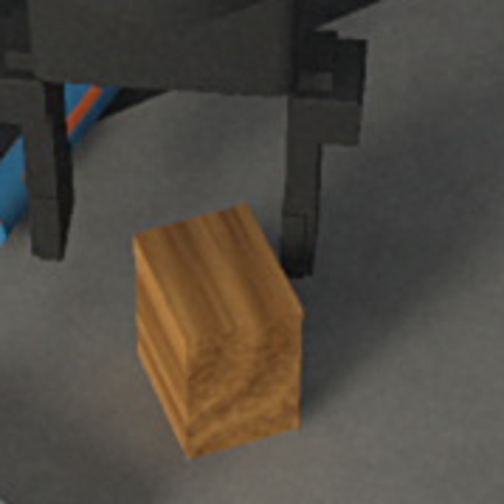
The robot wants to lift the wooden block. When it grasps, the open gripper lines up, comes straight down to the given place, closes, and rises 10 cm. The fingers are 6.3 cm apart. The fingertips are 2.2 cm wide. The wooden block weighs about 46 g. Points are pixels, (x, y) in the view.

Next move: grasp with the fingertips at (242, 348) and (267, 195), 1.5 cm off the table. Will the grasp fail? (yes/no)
yes
